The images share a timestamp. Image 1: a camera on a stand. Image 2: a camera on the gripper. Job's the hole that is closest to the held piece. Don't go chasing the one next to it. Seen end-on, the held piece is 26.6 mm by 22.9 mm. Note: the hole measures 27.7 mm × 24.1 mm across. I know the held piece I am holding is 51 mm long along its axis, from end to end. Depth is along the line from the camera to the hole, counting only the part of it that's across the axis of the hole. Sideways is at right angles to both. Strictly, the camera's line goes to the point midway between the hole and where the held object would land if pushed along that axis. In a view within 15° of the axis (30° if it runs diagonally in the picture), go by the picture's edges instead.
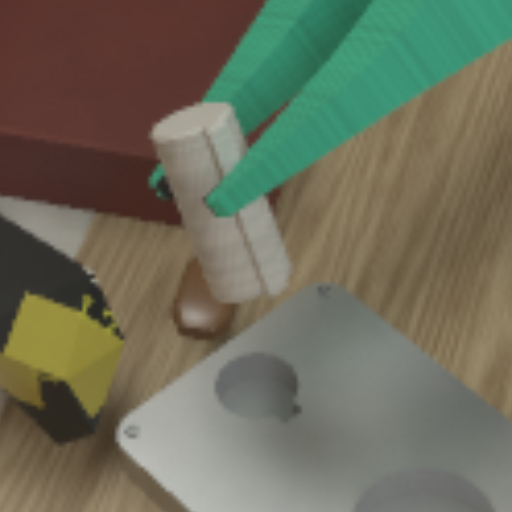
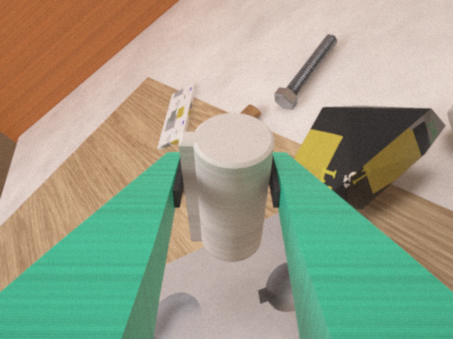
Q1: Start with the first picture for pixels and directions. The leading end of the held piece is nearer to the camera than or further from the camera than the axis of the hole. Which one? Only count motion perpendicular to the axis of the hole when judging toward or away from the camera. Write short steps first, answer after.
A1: The first picture: leading end at (253, 284), hole at (256, 385)
The second picture: leading end at (231, 236), hole at (288, 285)
Let g be the gap along the axis, d the offset away from the first picture's camera, and s the offset to the right in the first picture
s ≈ 0.4 mm
In the first picture it looks 27.7 mm out along the axis: 0.6 g + 0.8 d = 27.7
In the second picture it looks 27.4 mm out along the axis: 0.55 g - 0.79 d - 0.27 s = 27.4
Solving: g = 48.0 mm, d = -1.4 mm
=> Nearer
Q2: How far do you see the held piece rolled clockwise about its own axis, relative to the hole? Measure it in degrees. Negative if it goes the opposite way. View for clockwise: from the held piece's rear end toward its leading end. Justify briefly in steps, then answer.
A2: Across its leading end, its midline runs from (221, 301) to (284, 266)
Matched to the hole, that would run from (223, 302) to (282, 266)
So it's rolled about 6° clockwise
=> 6
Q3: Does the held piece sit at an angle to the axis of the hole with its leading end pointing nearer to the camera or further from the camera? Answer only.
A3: Nearer
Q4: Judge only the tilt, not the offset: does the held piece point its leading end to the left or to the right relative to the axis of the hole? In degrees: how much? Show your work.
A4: Leading end at (253, 284)
50 mm back along its center line: (191, 120)
If it were straight, that would be at (247, 160)
The difference has a component of 54.8 px to the left
At about 3.86 px/mm, that's 54.8 / 3.86 = 14.2 mm
Its rear end leans asin(14.2 / 50) = 16° that way, so its leading end points to the right
=> 16 degrees right
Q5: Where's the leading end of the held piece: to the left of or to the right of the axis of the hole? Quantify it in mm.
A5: 0.4 mm right
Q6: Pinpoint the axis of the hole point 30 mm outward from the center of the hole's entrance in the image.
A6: (253, 320)
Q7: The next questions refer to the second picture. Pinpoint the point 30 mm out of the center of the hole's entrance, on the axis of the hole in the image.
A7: (257, 256)
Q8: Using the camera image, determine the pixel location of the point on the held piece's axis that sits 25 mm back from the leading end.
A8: (232, 194)
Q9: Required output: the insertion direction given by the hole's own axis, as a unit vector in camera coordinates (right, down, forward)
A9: [0.54, 0.58, 0.61]
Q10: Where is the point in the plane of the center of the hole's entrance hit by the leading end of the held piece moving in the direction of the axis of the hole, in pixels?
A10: (285, 285)
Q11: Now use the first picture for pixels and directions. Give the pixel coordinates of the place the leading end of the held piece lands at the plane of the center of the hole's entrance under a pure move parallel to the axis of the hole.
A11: (258, 389)
